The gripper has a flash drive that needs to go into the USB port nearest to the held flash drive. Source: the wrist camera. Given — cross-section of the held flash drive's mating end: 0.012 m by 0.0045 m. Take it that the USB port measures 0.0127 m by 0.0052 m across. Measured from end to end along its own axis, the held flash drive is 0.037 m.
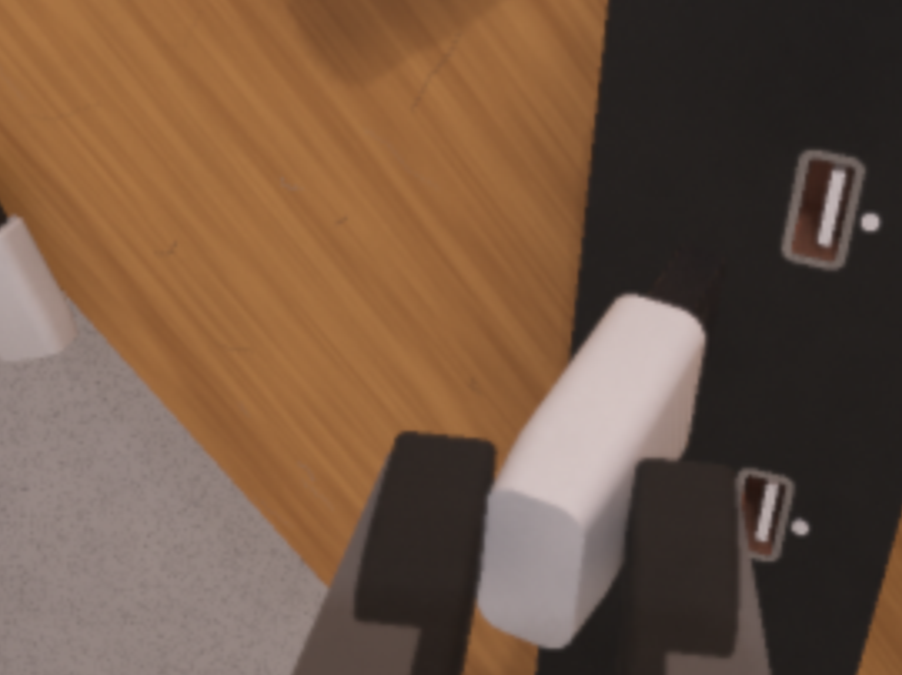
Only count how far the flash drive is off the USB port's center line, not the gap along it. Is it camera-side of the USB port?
Yes.
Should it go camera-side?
No.
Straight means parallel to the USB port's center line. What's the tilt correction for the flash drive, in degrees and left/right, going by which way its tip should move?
7.6° left
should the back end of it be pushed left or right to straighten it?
right
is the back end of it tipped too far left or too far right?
left
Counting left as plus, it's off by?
9.7 mm
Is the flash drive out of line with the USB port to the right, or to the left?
left
